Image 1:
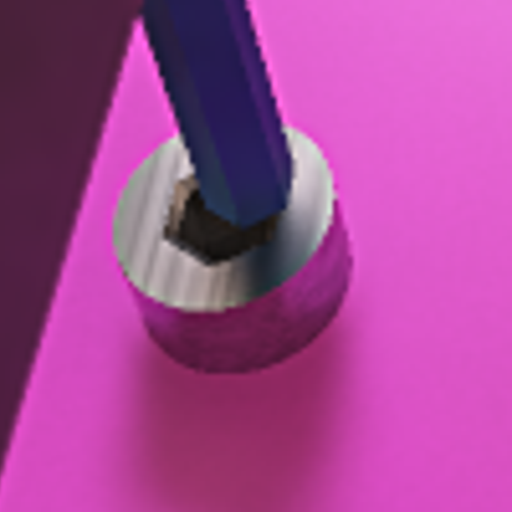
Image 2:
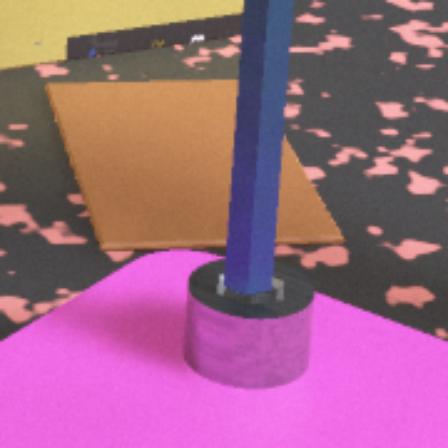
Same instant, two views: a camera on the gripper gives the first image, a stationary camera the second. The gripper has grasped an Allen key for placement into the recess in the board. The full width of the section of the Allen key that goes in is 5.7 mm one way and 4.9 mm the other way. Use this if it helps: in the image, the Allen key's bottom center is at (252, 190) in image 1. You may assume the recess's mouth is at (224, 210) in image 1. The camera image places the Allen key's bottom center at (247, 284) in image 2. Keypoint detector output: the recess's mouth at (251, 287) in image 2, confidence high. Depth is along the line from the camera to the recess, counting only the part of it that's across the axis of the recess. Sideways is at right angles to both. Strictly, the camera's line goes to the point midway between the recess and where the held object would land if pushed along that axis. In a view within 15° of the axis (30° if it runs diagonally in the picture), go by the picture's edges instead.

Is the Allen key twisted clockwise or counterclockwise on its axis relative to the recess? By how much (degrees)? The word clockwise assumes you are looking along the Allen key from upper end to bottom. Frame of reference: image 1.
Counterclockwise, 1 degree

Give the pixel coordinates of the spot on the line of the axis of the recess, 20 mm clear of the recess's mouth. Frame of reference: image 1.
(157, 14)

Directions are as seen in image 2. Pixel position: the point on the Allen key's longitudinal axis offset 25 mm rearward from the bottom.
(264, 55)

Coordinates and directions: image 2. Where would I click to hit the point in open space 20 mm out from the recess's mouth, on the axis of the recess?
(264, 106)

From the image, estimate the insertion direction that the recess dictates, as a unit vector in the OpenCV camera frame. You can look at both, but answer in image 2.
[-0.06, 0.97, 0.22]

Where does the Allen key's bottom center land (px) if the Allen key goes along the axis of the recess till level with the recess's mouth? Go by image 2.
(247, 295)

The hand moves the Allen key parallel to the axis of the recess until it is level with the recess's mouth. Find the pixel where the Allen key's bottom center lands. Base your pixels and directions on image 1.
(255, 201)
